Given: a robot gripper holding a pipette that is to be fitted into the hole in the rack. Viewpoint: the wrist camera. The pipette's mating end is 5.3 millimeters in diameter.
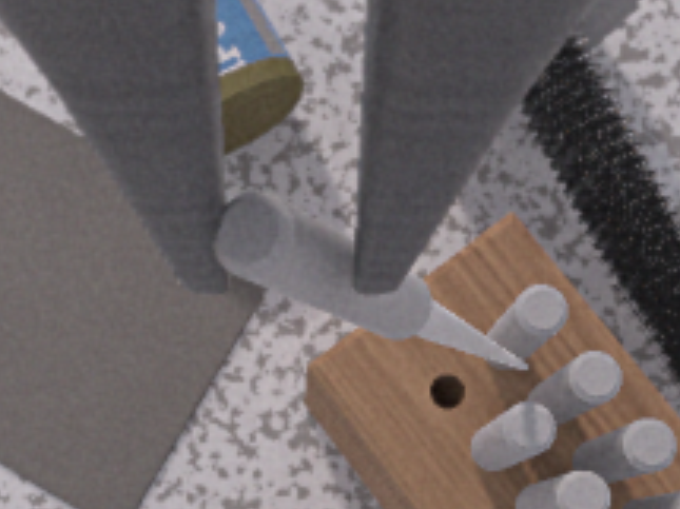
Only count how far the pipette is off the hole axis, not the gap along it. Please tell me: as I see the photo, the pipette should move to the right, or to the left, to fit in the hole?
To the left

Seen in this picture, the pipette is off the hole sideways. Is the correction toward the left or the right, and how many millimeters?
Toward the left, 6.9 mm

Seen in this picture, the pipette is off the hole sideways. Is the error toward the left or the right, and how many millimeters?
Toward the right, 6.9 mm

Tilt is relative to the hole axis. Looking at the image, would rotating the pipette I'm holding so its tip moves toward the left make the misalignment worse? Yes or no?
No

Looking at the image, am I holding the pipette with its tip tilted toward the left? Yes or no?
No

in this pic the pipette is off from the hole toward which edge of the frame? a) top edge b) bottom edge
b

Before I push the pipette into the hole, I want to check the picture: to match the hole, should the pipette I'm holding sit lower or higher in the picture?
higher

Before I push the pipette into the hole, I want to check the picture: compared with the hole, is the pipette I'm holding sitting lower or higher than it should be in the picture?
lower
